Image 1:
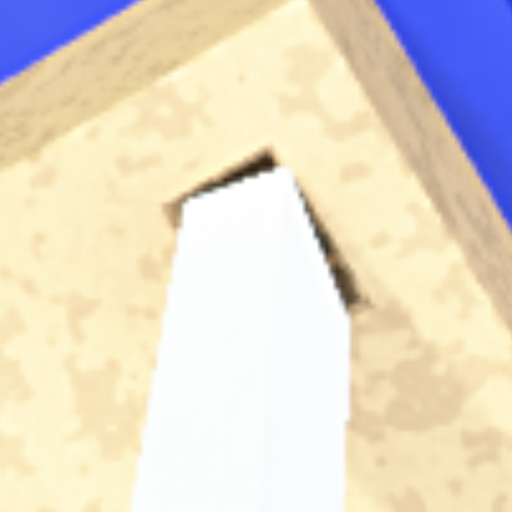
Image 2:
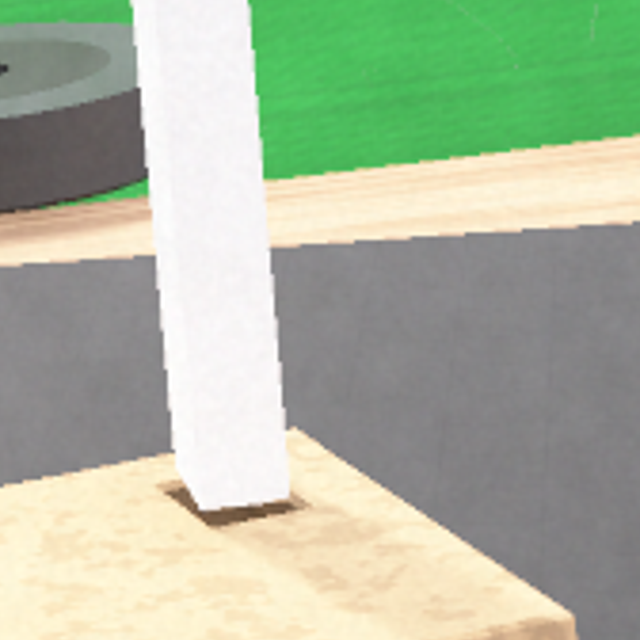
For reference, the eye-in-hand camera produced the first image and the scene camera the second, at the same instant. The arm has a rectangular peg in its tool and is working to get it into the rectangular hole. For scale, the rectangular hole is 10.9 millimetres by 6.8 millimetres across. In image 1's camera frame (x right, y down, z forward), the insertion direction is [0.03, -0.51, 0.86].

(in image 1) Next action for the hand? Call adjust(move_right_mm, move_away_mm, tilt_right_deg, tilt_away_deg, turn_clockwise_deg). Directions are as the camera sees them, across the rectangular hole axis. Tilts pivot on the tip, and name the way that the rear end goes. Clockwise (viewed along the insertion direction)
adjust(0.0, 0.0, 0, 0, -11)
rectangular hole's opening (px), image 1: (268, 257)
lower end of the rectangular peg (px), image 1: (268, 261)
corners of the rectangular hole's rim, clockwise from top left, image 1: (172, 210), (268, 154), (362, 303), (267, 355)
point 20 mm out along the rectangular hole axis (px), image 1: (254, 394)
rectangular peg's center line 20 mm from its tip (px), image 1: (254, 400)
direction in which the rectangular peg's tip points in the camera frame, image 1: [0.03, -0.51, 0.86]
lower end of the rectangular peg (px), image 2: (232, 485)
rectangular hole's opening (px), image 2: (232, 495)
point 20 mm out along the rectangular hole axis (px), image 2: (208, 228)
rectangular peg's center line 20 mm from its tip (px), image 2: (208, 218)
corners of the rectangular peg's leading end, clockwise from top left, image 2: (176, 470), (262, 458), (290, 500), (201, 513)
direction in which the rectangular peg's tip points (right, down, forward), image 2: [0.12, 0.94, 0.33]
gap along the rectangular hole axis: 0.8 mm
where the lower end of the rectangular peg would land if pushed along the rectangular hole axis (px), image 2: (233, 495)
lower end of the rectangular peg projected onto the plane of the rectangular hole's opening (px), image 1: (269, 256)
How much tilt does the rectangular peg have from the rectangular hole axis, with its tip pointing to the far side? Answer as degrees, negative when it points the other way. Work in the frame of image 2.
0
